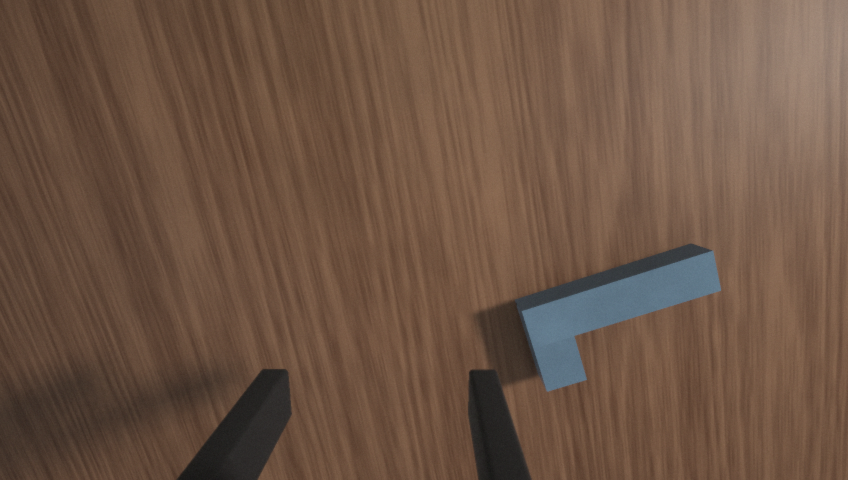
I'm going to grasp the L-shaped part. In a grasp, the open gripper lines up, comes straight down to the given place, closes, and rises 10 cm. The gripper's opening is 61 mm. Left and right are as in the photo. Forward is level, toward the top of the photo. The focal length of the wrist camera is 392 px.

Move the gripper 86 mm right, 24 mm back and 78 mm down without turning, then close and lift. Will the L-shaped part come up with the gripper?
Yes.
